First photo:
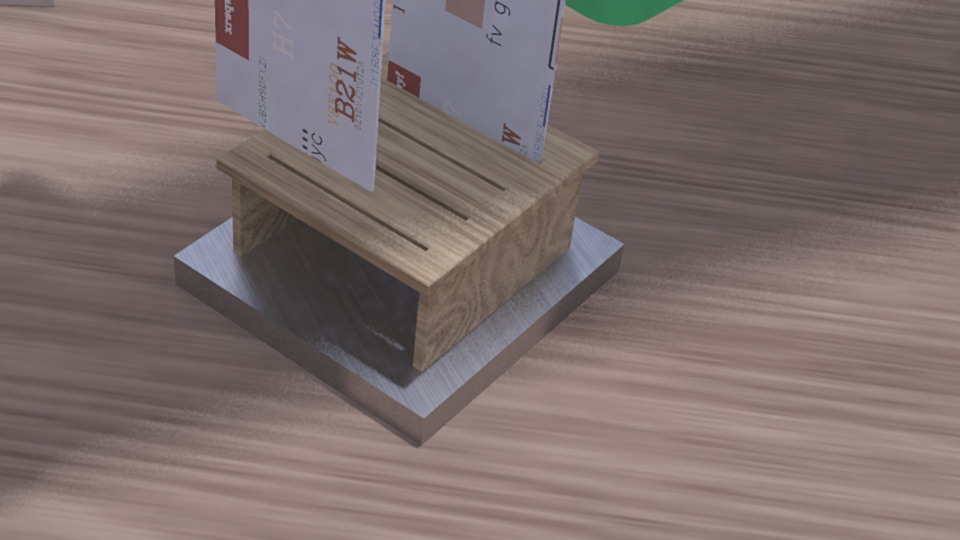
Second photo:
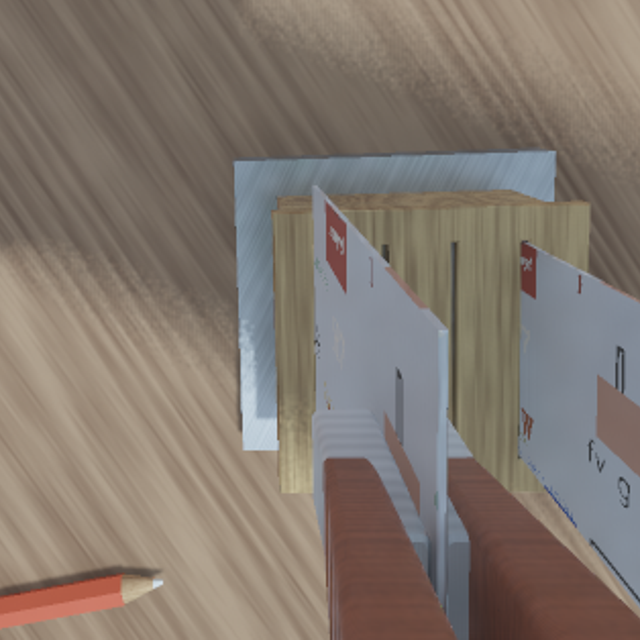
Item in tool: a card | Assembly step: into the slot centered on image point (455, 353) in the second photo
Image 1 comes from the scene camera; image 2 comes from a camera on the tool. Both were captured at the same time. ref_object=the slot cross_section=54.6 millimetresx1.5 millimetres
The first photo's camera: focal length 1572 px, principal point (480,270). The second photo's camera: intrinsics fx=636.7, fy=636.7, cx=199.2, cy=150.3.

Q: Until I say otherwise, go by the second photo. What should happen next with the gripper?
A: Move the card 35.0 mm right and 15.4 mm toward the bottom of the picture. Then slide it straight in.
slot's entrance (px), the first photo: (425,144)
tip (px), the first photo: (293,144)
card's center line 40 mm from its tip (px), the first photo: (295,13)
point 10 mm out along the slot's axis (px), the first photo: (428,114)
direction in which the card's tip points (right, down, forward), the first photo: [-0.09, 0.74, 0.67]
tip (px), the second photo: (316,302)
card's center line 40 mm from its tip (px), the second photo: (349,383)
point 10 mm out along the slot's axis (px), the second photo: (470,371)
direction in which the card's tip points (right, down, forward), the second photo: [0.05, -0.10, 0.99]
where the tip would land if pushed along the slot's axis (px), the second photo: (311,289)
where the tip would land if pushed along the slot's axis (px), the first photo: (293,174)
